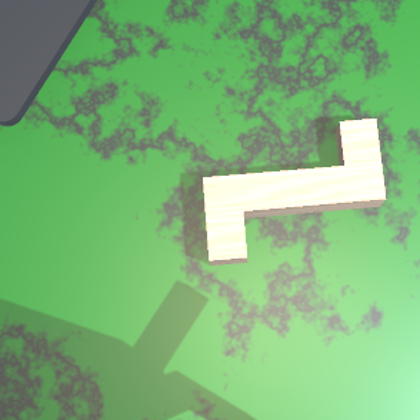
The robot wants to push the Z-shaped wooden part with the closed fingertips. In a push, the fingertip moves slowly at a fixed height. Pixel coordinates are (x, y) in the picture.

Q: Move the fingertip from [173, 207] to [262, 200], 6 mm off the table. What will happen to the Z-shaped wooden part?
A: It slides along with almost no turn.
